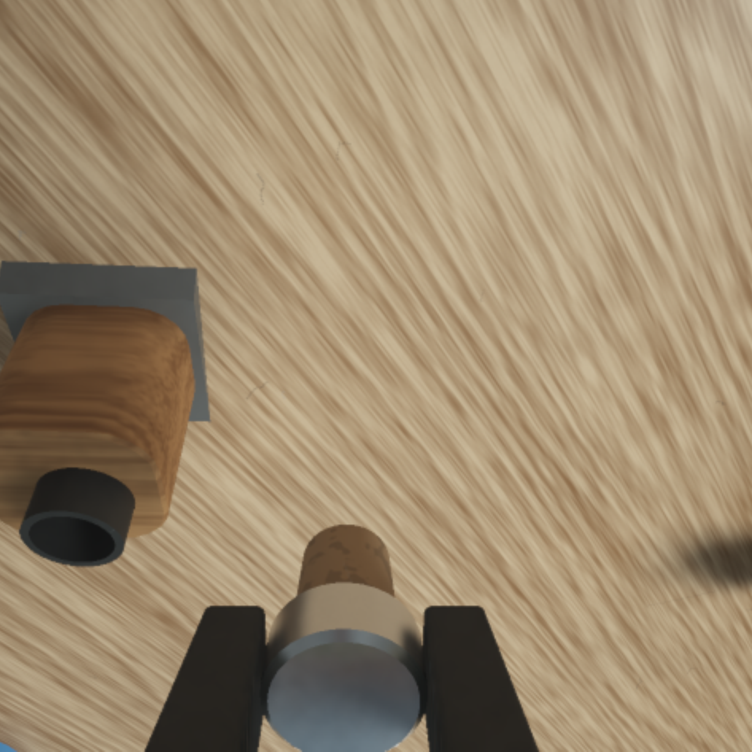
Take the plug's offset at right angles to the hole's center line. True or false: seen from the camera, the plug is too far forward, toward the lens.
True
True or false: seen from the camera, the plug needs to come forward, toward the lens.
False
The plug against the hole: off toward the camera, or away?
toward the camera
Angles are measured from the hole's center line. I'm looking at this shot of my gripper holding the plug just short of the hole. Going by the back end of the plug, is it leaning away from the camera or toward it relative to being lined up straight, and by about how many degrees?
Toward the camera, 24°
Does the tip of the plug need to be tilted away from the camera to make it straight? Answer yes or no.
no
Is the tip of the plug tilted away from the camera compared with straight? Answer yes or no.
yes
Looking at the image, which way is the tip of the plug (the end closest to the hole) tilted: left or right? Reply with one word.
right
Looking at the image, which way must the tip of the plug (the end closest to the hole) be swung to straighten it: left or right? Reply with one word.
left
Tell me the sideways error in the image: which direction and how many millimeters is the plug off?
Right, 44.4 mm
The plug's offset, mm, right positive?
44.4 mm
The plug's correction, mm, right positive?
-44.4 mm
